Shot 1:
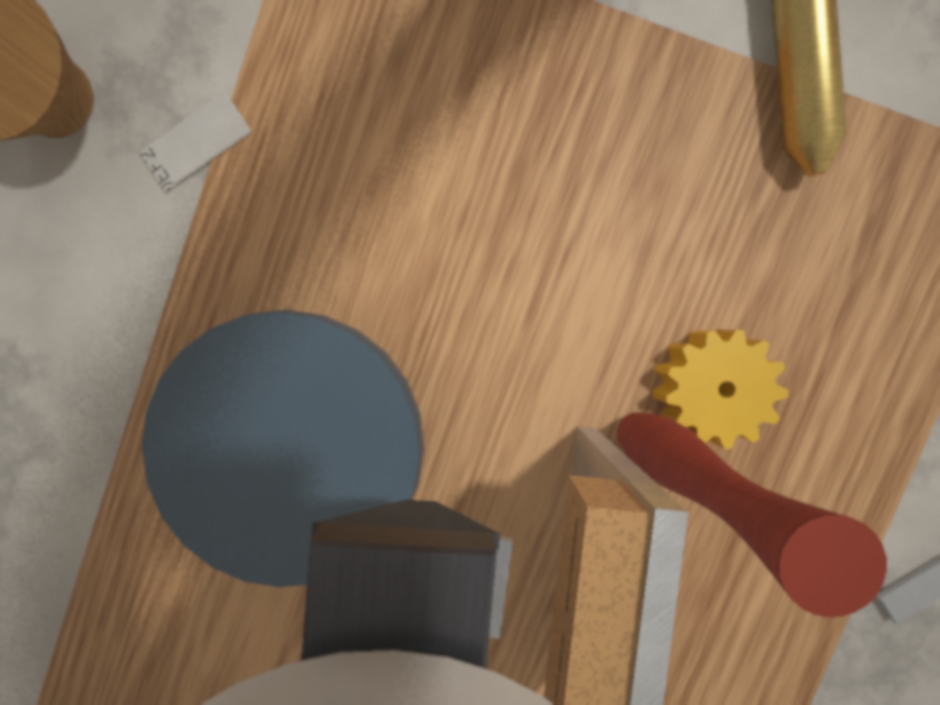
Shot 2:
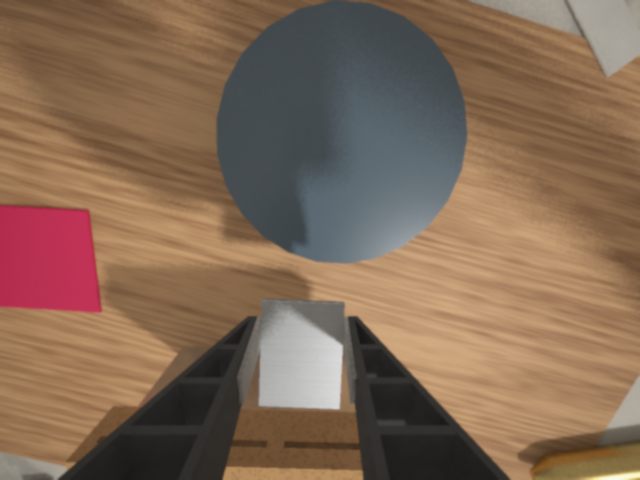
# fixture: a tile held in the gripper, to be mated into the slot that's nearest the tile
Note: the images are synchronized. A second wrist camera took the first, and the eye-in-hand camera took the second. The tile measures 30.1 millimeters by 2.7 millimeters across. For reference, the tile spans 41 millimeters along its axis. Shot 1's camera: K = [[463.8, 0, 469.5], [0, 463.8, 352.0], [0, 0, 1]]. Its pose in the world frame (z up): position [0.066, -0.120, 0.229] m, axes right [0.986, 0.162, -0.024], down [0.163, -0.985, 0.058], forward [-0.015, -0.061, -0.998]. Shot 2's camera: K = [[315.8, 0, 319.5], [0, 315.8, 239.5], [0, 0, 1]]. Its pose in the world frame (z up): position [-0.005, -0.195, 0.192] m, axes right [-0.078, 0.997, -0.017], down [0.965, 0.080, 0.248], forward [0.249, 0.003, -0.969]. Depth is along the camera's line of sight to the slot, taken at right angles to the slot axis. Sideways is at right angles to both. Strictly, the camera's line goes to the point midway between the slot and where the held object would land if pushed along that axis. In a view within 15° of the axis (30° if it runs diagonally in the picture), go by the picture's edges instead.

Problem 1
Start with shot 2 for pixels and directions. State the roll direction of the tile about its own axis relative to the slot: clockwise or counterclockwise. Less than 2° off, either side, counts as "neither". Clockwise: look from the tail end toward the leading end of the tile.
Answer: neither
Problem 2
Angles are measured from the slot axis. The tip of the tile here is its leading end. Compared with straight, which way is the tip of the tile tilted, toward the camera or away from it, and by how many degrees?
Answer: Toward the camera, 8.5°
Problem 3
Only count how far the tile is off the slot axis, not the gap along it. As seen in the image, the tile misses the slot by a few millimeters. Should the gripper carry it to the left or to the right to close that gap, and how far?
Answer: To the right, 8.9 mm
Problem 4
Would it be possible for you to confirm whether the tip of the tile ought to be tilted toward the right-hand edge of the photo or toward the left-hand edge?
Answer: It ought to be tilted toward the right-hand edge.
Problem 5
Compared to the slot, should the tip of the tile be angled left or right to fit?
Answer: Right.
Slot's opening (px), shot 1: [571, 566]
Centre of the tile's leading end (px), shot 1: [506, 588]
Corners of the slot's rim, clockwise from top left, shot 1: [576, 515], [578, 519], [566, 617], [565, 611]
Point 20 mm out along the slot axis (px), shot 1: [505, 558]
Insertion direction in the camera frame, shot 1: [0.99, 0.10, -0.02]
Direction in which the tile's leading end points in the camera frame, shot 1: [0.98, 0.13, -0.16]
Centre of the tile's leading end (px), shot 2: [299, 405]
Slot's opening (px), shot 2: [322, 445]
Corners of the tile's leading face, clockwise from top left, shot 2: [260, 402], [338, 405], [339, 409], [259, 406]
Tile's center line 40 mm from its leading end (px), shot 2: [303, 302]
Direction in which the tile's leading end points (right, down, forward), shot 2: [-0.04, 0.99, 0.10]
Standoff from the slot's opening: 19.0 mm
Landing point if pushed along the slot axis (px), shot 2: [299, 446]
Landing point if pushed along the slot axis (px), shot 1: [568, 595]
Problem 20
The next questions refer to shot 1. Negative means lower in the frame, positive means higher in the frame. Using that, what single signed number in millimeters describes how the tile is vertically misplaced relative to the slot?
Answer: -8.1 mm
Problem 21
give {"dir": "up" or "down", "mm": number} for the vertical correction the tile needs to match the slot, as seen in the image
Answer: {"dir": "up", "mm": 8.1}
